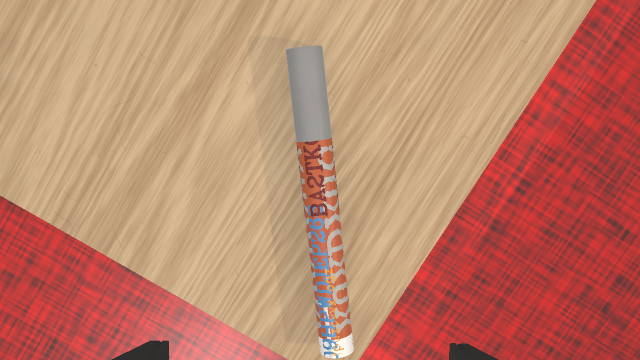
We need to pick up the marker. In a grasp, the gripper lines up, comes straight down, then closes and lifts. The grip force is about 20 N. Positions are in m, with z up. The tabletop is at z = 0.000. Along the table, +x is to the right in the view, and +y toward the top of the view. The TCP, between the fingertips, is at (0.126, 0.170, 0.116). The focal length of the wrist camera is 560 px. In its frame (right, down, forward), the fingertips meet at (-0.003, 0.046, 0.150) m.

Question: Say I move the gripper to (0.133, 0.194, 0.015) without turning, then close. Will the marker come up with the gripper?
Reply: No
